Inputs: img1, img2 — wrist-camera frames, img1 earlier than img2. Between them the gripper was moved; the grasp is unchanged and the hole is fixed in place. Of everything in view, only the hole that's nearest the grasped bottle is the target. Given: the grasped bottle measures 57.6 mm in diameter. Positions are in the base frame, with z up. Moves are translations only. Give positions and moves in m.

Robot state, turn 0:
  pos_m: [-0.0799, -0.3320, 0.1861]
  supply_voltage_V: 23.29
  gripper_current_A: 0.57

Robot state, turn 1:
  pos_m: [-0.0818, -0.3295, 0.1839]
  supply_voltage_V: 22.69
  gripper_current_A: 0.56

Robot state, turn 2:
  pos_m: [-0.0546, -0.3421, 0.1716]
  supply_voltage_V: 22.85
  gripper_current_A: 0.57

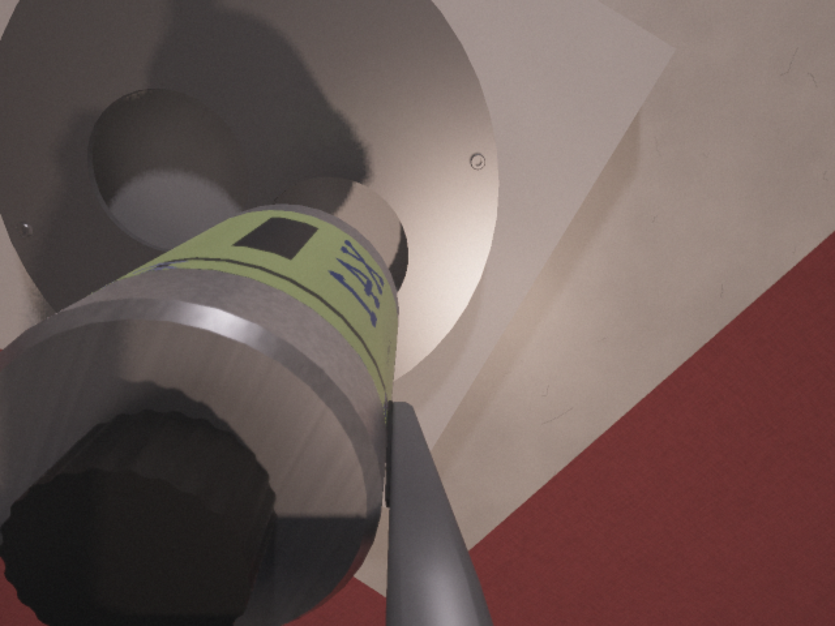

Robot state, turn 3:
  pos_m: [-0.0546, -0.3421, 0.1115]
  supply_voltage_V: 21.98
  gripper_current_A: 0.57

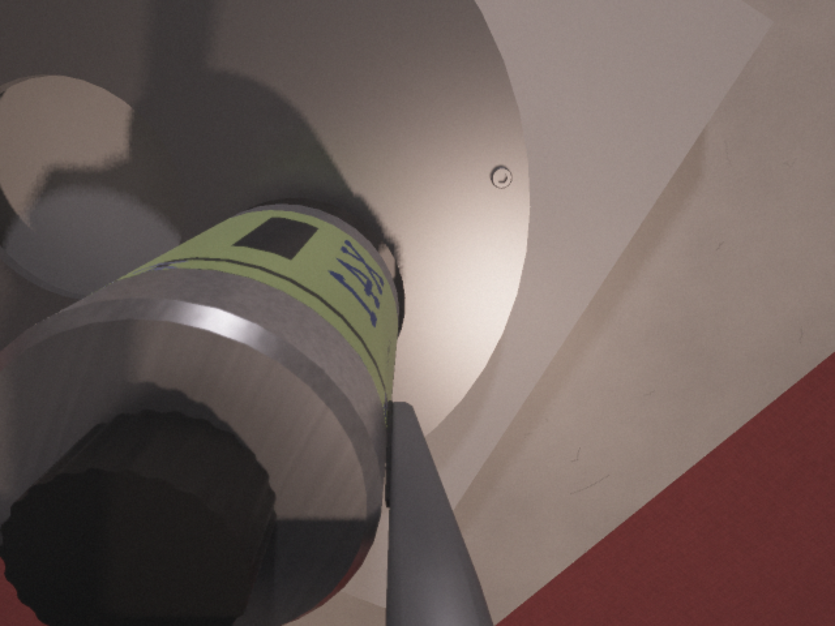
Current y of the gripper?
-0.3421
